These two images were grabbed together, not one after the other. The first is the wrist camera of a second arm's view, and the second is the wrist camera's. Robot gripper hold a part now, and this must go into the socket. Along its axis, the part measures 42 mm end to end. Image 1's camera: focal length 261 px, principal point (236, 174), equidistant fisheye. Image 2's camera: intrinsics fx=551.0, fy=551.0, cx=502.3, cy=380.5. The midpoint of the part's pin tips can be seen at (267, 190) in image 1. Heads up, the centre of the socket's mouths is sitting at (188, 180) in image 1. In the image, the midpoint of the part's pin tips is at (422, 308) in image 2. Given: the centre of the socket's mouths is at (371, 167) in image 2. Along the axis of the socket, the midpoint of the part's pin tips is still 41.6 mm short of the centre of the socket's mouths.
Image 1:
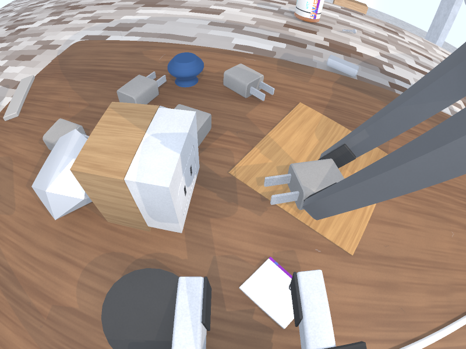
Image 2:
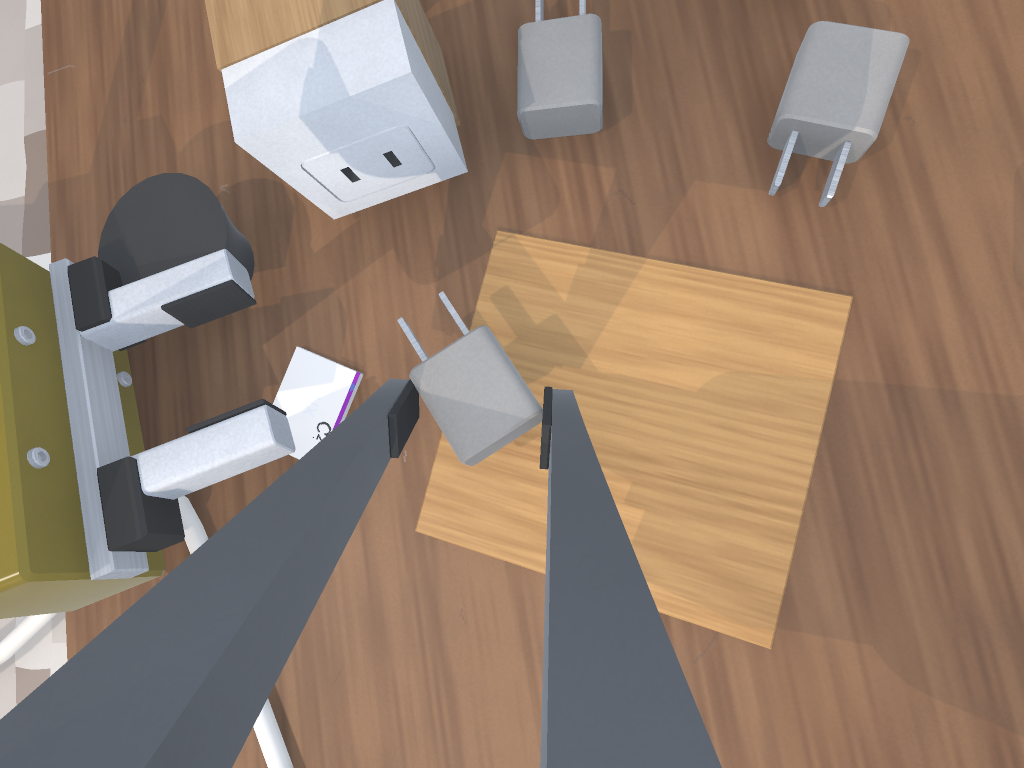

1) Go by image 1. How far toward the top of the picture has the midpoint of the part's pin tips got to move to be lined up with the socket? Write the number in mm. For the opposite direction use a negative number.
-1.0
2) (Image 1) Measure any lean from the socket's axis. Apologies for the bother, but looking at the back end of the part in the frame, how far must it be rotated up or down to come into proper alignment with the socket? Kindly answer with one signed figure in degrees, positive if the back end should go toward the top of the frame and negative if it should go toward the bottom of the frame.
-16.8°
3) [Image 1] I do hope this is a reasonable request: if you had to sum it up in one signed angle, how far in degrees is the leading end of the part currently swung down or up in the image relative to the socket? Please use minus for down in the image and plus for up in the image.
-16.8°
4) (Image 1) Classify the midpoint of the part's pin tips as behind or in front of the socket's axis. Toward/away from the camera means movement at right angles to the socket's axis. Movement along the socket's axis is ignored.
behind
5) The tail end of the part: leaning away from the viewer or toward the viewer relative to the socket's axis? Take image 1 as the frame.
away
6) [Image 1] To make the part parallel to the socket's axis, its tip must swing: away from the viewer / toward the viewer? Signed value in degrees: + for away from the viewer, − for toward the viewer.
+9.1
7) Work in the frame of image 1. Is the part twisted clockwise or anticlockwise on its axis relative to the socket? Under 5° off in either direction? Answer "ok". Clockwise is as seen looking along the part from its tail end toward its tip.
clockwise
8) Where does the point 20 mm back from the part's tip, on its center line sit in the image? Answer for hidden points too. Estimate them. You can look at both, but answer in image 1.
(302, 185)
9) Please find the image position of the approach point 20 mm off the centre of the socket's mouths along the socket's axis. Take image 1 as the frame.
(226, 186)
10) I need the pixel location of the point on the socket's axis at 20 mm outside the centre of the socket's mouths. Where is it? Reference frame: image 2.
(386, 234)
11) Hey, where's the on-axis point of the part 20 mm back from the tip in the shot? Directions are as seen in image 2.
(460, 369)
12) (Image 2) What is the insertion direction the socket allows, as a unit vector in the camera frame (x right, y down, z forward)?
[-0.24, -0.96, 0.16]
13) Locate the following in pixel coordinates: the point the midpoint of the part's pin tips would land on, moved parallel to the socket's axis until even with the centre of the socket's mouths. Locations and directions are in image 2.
(390, 169)
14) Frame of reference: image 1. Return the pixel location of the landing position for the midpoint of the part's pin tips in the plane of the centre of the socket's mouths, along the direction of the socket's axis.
(190, 178)
